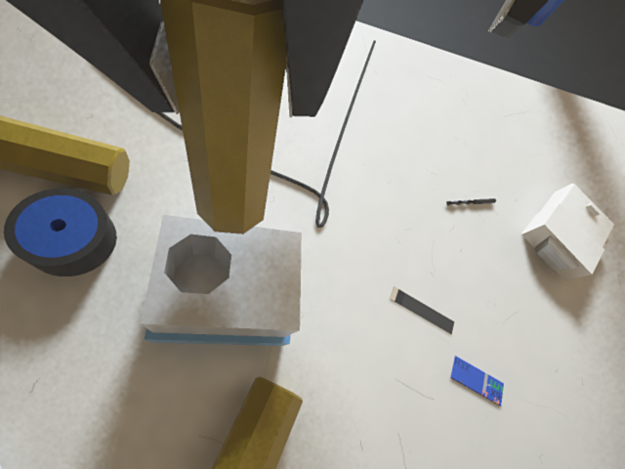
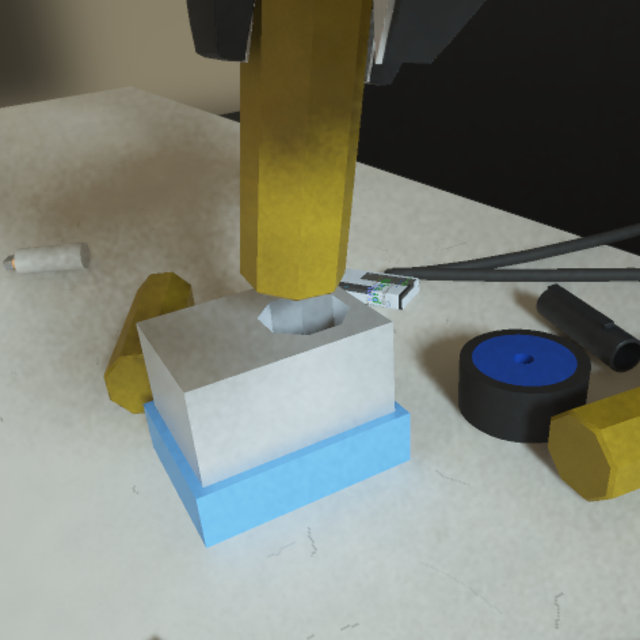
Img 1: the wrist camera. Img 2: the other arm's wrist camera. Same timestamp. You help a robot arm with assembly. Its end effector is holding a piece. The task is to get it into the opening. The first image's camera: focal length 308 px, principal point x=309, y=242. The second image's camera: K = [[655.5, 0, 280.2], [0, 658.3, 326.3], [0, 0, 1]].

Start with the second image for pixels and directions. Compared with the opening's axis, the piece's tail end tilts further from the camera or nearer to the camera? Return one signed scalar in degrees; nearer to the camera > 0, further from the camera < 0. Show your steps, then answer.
If it were straight, the piece would be seen about 66° from end-on
It's seen about 62° from end-on
Its tail end leans 66 - 62 = 4° nearer to the camera, so its bottom points further from the camera
Final answer: 4
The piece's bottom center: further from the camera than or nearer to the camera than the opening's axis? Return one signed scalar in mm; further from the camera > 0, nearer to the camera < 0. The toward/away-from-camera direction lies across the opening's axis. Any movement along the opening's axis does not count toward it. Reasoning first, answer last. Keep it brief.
The second image: bottom at x=292, y=276, opening at x=303, y=312
The first image: bottom at x=232, y=207, opening at x=199, y=263
Let g be the gap along the axis, d the offset away from the second image's camera, and s the offset to the right in the second image
s ≈ -2.3 mm
In the second image it looks 10.4 mm out along the axis: 0.89 g + 0.45 d = 10.4
In the first image it looks 22.6 mm out along the axis: 0.3 g - 0.76 d + 0.57 s = 22.6
Solving: g = 23.0 mm, d = -22.4 mm
Final answer: -22.4
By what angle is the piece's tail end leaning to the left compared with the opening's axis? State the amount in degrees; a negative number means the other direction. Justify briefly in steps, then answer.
Bottom at x=292, y=276
50 mm back along its center line: x=302, y=92
If it were straight, that would be at x=273, y=90
The difference has a component of 27.7 px to the right
At about 4.12 px/mm, that's 27.7 / 4.12 = 6.7 mm
Its tail end leans asin(6.7 / 50) = 8° that way, so its bottom points to the left
Final answer: -8
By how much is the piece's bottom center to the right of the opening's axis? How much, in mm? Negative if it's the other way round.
-2.3
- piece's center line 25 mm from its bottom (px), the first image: x=232, y=167
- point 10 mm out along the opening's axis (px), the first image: x=198, y=256
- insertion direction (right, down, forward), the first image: [-0.29, 0.36, 0.88]
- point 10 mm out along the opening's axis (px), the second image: x=301, y=285
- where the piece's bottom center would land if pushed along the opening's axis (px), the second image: x=299, y=347
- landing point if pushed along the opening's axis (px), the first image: x=229, y=229
